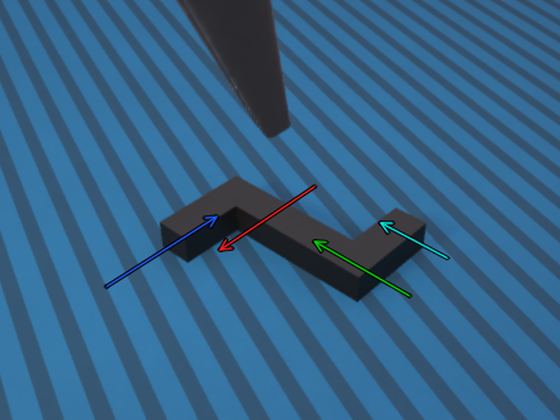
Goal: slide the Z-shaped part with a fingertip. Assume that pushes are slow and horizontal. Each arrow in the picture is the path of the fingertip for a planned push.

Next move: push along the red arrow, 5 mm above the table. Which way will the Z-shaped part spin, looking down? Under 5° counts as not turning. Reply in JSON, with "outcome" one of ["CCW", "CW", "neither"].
{"outcome": "CCW"}
